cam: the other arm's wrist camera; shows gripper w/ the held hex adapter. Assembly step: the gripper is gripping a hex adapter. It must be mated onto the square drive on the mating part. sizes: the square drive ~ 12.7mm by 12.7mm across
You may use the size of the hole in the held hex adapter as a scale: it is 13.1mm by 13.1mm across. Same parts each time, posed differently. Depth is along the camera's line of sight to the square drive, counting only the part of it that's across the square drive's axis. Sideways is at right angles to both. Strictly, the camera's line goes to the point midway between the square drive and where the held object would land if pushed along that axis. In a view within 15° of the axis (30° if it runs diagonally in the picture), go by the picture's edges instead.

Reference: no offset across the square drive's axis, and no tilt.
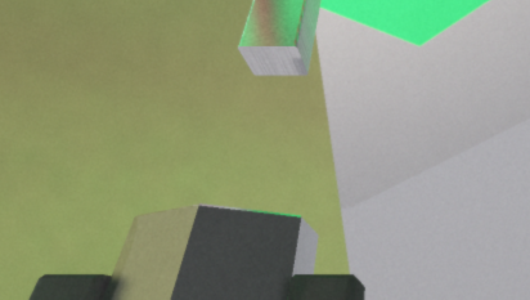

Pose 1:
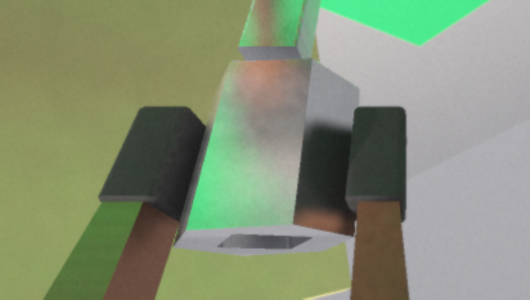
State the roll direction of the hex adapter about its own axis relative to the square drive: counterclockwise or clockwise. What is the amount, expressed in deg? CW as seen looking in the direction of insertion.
clockwise, 30 degrees
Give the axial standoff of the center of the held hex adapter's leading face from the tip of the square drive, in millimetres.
6.8 mm

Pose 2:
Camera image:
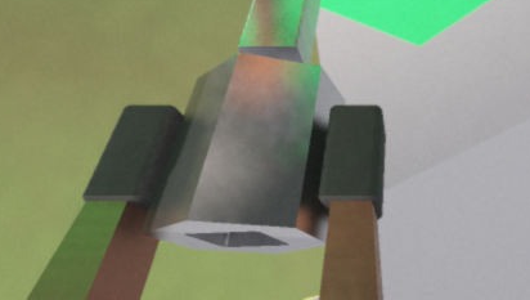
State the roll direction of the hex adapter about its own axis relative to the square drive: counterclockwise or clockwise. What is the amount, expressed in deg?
counterclockwise, 10 degrees
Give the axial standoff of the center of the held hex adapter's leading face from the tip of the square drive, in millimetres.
6.5 mm

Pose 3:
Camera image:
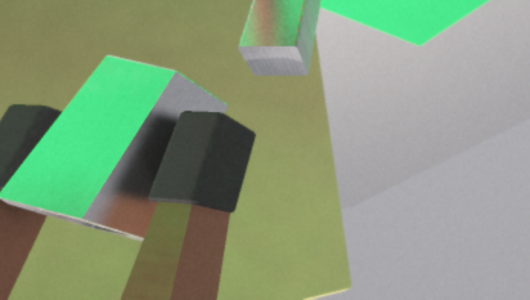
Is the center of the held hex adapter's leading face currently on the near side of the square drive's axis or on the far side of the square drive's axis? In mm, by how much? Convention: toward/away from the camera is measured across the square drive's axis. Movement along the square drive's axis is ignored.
far side, 19.0 mm
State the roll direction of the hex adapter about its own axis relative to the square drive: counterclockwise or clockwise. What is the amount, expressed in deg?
counterclockwise, 25 degrees
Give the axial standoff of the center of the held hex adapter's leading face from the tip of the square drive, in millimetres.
3.1 mm

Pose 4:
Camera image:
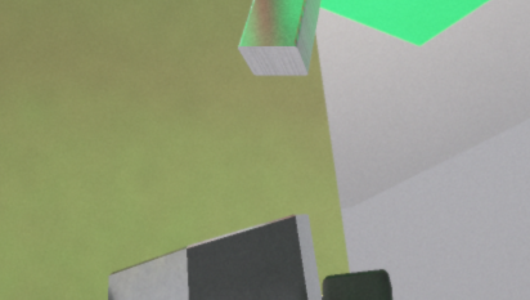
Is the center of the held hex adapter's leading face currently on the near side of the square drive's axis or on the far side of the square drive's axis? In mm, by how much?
near side, 0.8 mm
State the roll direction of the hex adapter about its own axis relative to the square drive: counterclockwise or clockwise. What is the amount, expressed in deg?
clockwise, 3 degrees
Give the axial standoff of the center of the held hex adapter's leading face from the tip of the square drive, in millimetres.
34.5 mm

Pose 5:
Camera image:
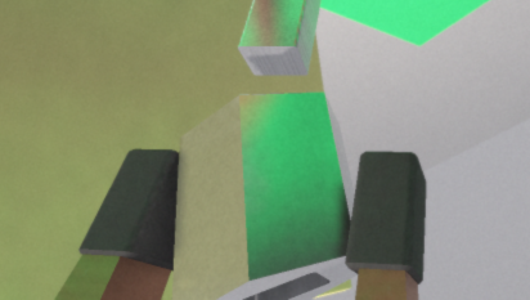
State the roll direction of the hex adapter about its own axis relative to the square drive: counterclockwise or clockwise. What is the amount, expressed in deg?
counterclockwise, 3 degrees
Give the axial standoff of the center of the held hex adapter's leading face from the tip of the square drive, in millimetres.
15.3 mm

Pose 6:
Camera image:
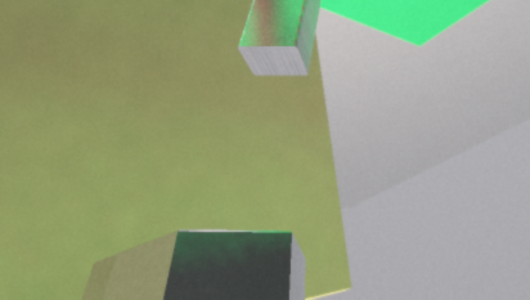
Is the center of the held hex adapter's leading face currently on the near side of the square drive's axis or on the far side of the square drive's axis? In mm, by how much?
near side, 4.2 mm
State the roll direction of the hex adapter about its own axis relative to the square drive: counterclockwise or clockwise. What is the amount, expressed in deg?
clockwise, 4 degrees
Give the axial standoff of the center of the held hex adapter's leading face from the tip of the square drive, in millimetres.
37.7 mm

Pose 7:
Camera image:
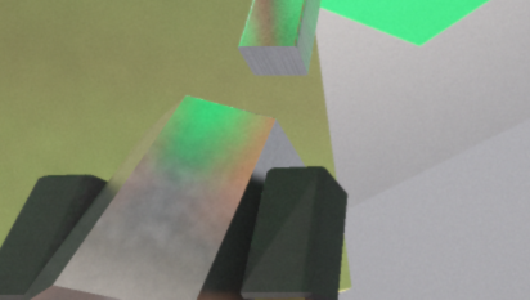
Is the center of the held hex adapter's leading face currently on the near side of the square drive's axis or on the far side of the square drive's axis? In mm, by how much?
near side, 0.8 mm
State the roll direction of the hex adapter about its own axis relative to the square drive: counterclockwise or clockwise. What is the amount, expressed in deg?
counterclockwise, 14 degrees
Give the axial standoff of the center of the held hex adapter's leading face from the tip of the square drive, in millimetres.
20.2 mm
